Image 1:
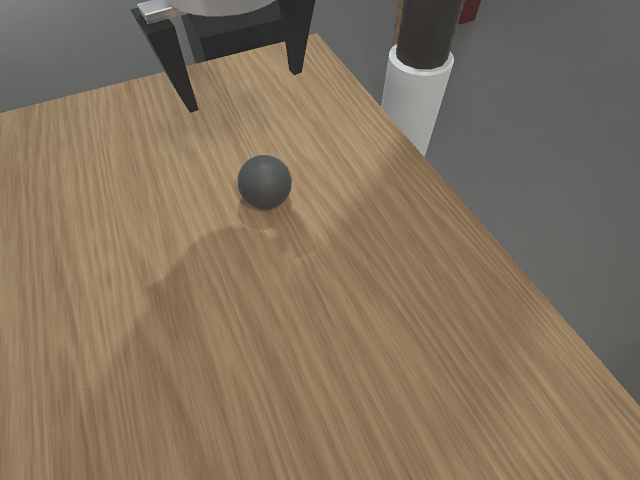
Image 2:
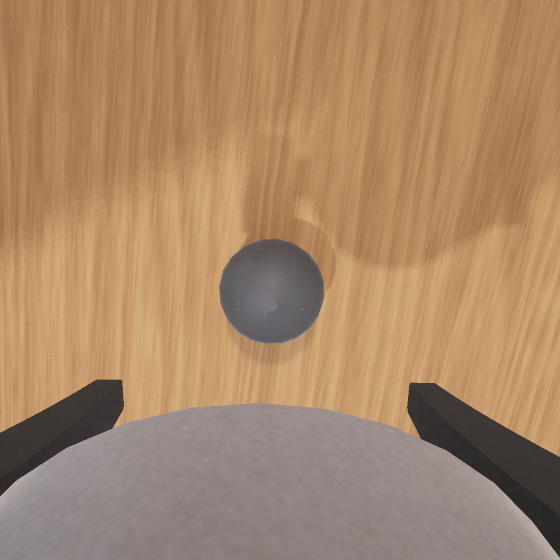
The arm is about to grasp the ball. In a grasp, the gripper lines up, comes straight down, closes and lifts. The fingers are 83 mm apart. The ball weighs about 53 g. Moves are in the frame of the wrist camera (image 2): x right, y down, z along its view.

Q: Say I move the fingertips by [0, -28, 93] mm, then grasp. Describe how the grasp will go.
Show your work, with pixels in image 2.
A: Open fingertips: [190, 289] and [352, 291]
Their height above the table: 34 mm
Way in: clear.
The fingers overlap it by 21 mm from their tips.
Width at the pads: 52 mm
Once gripped, the pads press on it about 10° from head-on.
Weight: about 53 g
Center of mass: [271, 290], 2 mm horizontally from the middle of where it's gripped
The pads can hold that.
Answer: It's held firmly, and lifts cleanly.

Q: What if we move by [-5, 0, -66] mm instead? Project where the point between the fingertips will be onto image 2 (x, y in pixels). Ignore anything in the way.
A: [215, 527]

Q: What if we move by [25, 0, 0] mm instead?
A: [353, 393]

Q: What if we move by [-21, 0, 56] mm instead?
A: [220, 358]
